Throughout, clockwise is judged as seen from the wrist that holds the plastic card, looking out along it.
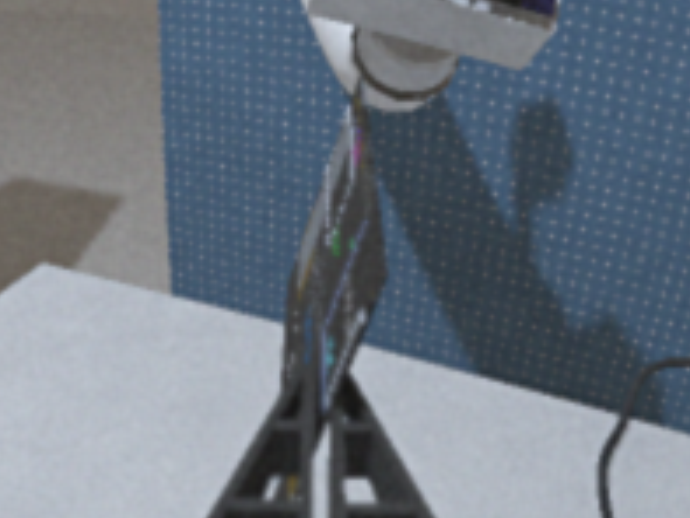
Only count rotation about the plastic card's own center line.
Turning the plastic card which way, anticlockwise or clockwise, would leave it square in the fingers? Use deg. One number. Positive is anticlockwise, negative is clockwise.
15
